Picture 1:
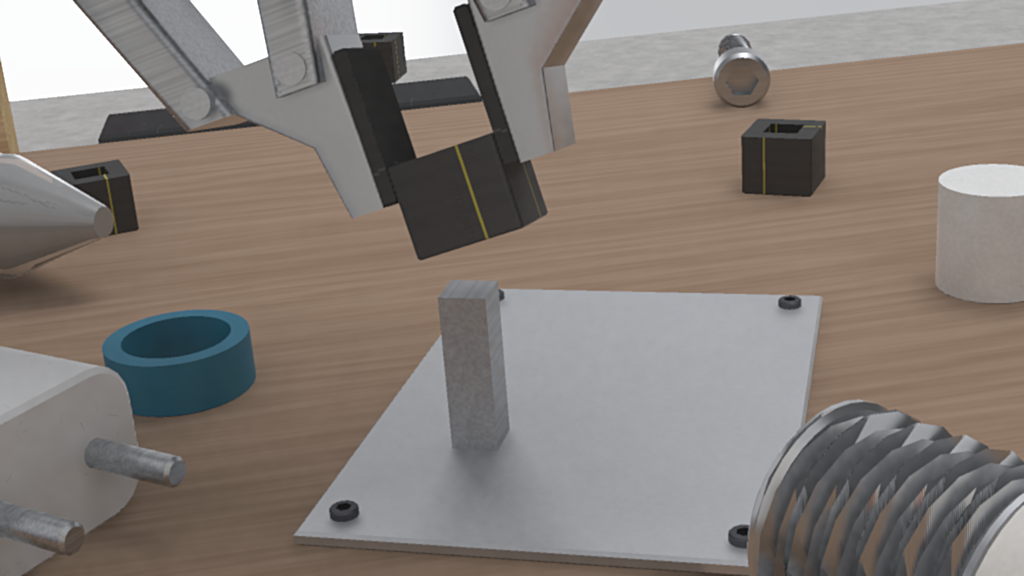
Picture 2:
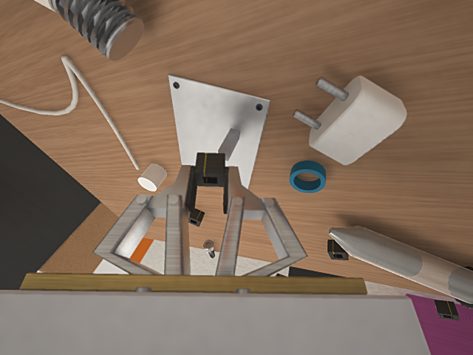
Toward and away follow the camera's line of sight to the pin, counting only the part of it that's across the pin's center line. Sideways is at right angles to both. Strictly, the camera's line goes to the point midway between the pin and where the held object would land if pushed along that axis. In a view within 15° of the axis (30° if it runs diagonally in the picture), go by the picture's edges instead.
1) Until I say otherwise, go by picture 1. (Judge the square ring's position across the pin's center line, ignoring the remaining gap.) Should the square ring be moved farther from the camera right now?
Yes
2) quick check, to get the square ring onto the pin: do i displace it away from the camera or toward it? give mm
away from the camera, 3.6 mm
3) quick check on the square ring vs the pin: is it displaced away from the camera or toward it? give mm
toward the camera, 3.6 mm
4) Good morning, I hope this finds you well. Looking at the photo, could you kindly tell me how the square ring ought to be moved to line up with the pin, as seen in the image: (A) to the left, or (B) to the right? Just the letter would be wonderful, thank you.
A
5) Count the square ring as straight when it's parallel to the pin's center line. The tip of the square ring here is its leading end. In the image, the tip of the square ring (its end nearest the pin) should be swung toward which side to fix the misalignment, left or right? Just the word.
left
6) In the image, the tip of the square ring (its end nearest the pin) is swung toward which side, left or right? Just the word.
right
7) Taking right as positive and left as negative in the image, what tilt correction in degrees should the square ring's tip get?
-14°
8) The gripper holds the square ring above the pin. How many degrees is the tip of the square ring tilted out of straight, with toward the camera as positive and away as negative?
+16°
